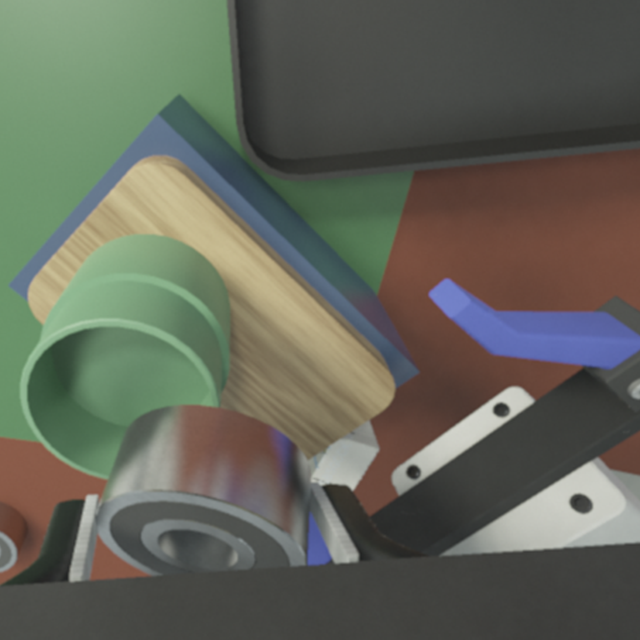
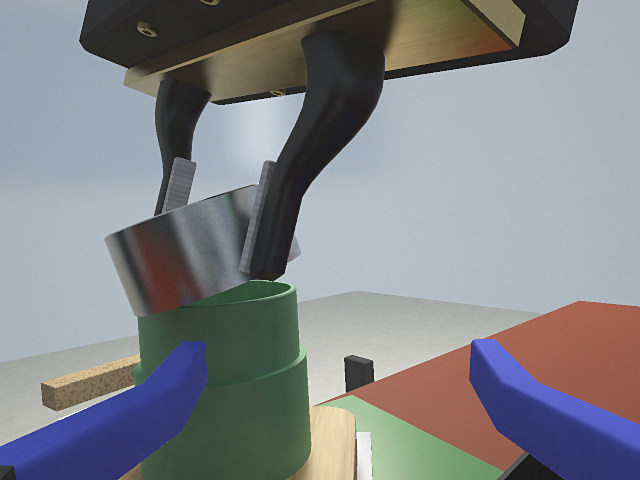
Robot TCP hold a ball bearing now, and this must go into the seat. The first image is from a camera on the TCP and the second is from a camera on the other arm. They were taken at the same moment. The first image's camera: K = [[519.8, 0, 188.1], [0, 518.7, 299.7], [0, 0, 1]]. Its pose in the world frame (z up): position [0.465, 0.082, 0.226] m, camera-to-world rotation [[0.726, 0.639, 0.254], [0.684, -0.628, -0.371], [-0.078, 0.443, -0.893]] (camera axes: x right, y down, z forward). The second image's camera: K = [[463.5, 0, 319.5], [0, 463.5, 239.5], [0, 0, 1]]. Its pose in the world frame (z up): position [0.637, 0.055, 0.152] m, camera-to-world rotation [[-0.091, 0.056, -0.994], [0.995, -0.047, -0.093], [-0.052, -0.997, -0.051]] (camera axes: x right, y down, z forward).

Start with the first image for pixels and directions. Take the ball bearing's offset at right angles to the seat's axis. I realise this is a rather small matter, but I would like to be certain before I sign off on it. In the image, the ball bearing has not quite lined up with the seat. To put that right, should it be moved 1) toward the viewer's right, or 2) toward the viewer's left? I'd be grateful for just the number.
2
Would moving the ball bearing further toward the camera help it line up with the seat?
Yes
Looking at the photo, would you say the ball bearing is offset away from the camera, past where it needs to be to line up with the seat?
Yes
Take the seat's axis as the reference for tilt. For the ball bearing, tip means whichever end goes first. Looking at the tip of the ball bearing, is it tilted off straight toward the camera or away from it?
Toward
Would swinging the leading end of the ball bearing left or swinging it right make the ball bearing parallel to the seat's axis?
Left
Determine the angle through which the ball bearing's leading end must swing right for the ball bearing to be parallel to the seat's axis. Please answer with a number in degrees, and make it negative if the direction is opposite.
-6
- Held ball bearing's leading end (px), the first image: (213, 465)
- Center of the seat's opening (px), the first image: (119, 408)
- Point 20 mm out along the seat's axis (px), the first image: (99, 471)
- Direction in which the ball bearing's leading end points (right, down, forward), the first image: [0.21, -0.64, 0.73]
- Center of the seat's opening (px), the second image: (219, 291)
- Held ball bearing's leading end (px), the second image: (220, 280)
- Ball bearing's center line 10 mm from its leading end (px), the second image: (206, 243)
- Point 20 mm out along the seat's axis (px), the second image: (214, 226)
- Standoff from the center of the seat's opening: 6.3 mm
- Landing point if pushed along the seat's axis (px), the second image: (222, 305)
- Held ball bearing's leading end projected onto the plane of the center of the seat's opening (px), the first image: (214, 446)
